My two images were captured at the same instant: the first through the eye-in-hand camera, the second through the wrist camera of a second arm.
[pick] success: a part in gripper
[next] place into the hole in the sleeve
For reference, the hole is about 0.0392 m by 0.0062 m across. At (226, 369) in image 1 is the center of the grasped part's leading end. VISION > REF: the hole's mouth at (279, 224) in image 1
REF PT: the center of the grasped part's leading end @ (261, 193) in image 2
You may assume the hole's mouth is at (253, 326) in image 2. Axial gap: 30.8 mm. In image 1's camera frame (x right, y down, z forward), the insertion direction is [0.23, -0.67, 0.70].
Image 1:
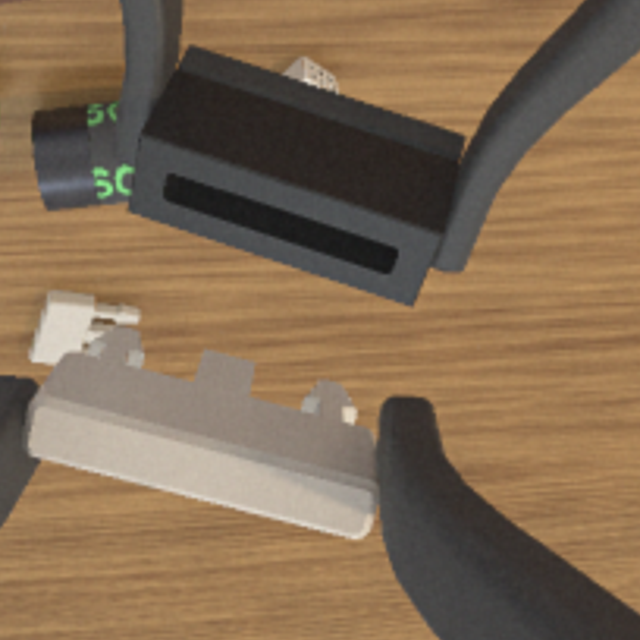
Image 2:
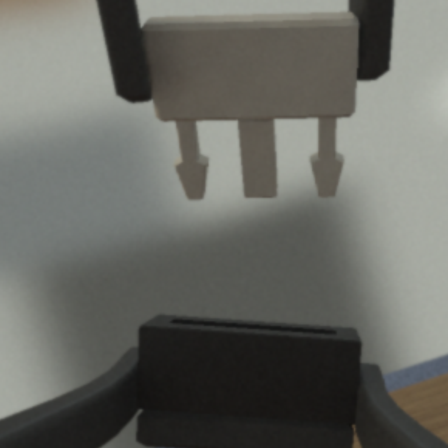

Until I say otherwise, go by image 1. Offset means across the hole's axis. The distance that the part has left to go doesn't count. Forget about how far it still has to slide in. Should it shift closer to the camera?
Yes
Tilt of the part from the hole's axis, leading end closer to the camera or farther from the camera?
Farther
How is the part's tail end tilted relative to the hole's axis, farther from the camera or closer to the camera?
Closer
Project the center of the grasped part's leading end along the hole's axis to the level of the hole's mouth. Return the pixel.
(277, 235)
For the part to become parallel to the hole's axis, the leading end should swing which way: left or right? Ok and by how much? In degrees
2.1 deg right
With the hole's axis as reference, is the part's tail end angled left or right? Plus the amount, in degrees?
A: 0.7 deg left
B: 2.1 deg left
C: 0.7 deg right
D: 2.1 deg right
D
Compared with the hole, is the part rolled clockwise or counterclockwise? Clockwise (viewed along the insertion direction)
Counterclockwise
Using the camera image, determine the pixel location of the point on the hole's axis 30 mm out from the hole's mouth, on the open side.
(229, 354)
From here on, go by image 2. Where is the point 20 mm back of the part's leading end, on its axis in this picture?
(255, 106)
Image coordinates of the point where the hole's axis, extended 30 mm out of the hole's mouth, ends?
(260, 197)
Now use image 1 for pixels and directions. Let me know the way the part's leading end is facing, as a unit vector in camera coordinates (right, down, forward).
[0.03, -0.27, 0.96]
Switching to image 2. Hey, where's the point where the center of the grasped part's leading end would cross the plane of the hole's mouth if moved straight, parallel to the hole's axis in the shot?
(253, 324)
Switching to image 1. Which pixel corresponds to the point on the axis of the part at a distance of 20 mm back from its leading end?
(213, 418)
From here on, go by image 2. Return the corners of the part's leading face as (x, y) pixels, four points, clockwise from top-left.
(189, 190), (334, 187), (335, 197), (186, 200)
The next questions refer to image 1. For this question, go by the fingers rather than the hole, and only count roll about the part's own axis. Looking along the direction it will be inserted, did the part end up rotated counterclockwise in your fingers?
No
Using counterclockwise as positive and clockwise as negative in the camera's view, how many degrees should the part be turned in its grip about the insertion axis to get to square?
+12.4°
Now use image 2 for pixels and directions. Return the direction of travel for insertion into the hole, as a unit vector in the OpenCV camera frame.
[-0.07, 0.98, 0.17]
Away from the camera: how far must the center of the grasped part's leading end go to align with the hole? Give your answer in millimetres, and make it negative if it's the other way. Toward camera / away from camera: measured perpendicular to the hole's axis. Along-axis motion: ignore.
-2
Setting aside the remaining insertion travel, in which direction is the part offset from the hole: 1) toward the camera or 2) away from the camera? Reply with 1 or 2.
2
